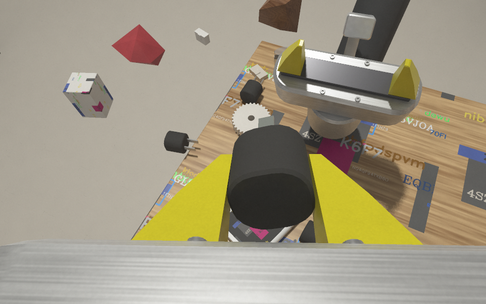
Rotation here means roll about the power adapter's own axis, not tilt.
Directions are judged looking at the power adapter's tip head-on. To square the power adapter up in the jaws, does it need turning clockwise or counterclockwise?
Counterclockwise
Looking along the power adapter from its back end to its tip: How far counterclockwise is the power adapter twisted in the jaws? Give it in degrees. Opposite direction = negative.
13
